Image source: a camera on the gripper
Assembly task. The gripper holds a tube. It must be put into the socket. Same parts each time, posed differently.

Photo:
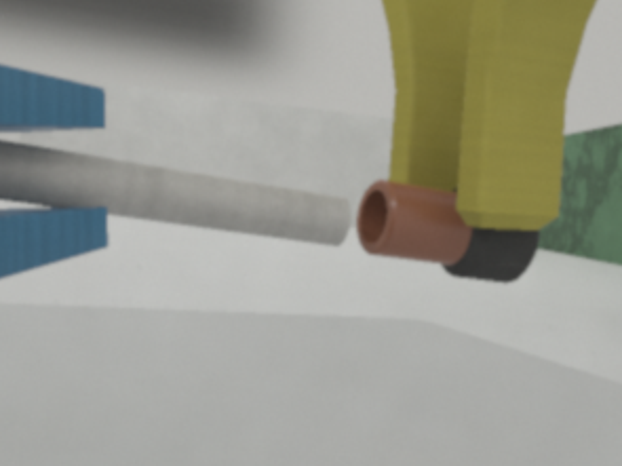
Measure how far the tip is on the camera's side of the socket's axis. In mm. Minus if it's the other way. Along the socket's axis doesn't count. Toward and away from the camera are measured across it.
0.0
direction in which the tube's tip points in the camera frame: [0.87, 0.18, 0.45]
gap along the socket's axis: 4.7 mm

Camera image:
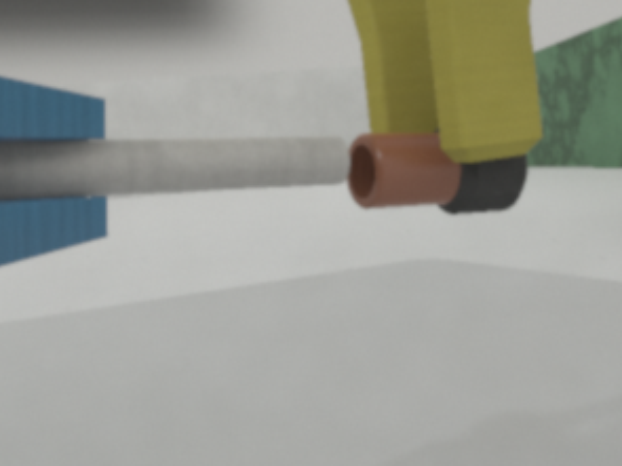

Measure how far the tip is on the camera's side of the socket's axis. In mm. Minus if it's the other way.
-0.7
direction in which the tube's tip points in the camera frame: [0.86, -0.02, 0.51]
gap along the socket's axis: 3.0 mm

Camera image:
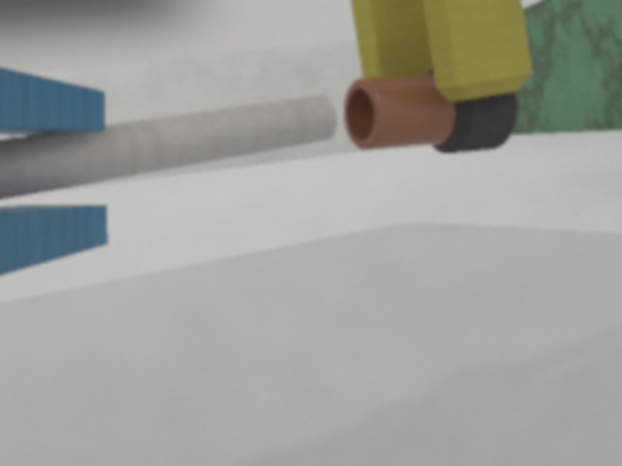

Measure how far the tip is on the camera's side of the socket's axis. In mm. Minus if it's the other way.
-1.4
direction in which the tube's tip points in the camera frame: [0.79, -0.15, 0.59]
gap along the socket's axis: 4.9 mm

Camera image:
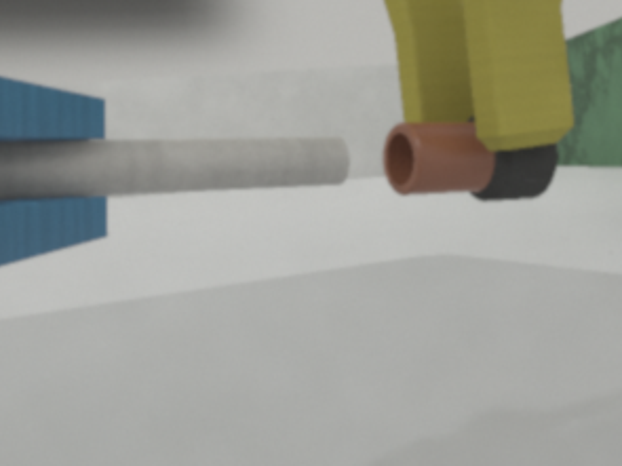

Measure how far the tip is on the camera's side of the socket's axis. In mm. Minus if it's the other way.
0.0
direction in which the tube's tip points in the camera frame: [0.86, -0.01, 0.51]
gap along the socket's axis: 9.3 mm

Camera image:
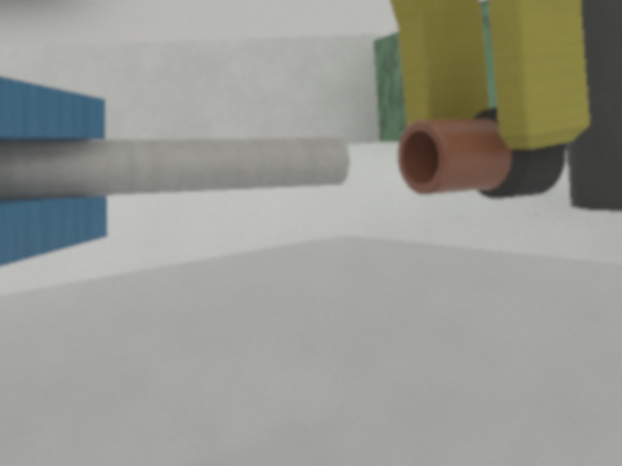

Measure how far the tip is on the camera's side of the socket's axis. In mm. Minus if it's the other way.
-5.9
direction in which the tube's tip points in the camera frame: [0.86, -0.01, 0.51]
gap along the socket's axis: 8.8 mm

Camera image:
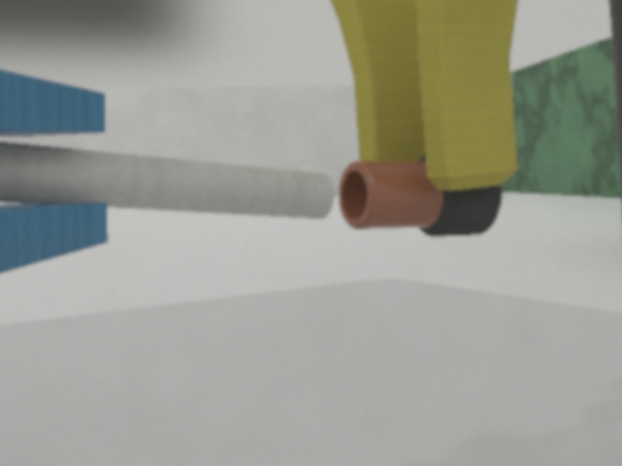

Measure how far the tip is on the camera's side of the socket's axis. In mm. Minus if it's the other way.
4.4
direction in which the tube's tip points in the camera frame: [0.78, 0.10, 0.62]
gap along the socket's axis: 7.8 mm

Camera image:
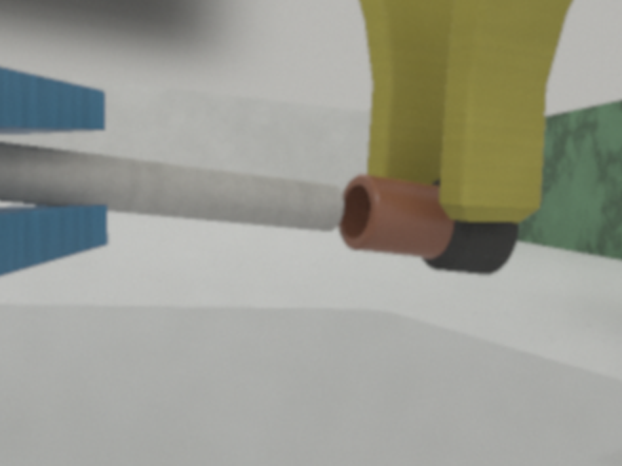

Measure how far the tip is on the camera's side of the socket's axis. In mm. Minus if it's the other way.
-3.5
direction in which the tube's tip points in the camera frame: [0.82, 0.14, 0.55]
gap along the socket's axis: 1.7 mm

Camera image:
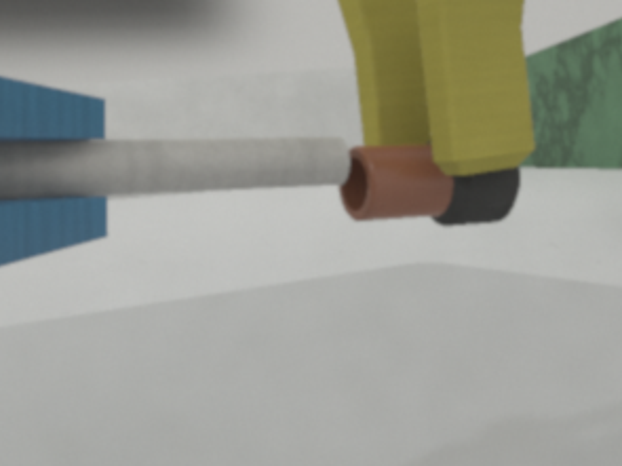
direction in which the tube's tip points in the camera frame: [0.86, -0.01, 0.51]
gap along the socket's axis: 2.2 mm
